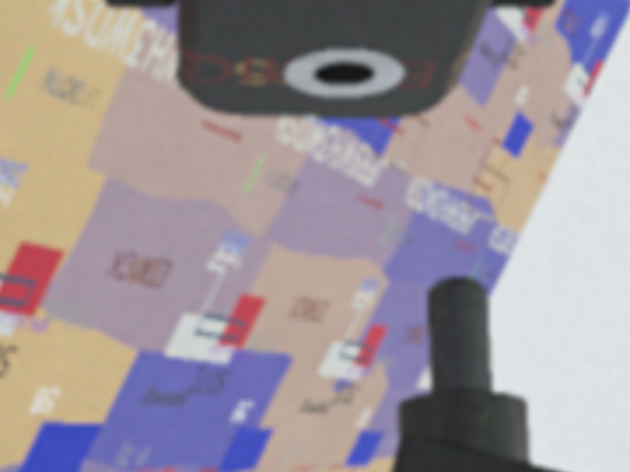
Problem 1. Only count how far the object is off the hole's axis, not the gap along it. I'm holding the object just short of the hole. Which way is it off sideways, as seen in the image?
Right.
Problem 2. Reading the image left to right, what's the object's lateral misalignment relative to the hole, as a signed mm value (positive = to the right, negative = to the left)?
+10 mm
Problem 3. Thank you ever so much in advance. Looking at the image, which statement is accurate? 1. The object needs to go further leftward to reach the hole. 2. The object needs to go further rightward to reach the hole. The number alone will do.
1
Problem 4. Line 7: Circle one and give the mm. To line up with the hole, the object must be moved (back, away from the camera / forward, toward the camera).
Forward, toward the camera, 2 mm
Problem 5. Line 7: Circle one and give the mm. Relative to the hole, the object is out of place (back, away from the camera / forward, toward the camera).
Back, away from the camera, 2 mm
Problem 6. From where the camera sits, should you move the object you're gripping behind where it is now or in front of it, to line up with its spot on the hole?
In front
